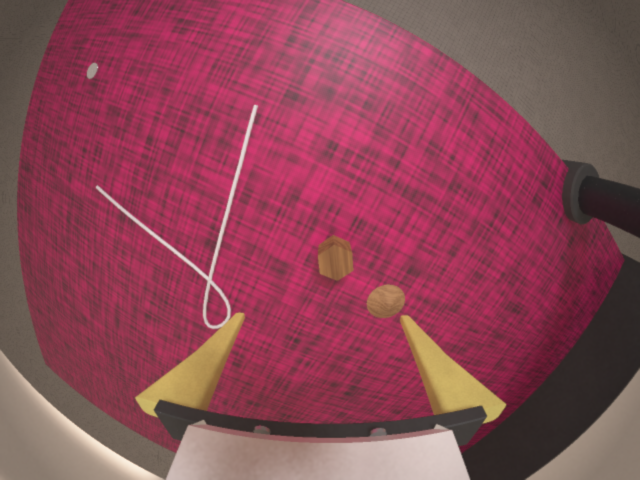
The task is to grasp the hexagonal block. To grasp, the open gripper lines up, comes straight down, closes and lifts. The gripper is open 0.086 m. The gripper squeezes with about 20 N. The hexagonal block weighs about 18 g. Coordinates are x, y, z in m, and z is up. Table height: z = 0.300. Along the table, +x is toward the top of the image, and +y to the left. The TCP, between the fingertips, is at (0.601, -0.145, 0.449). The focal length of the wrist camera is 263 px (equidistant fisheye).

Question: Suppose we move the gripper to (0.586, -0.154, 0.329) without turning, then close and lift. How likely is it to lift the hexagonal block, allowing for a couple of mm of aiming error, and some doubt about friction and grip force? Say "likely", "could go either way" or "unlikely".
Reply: could go either way
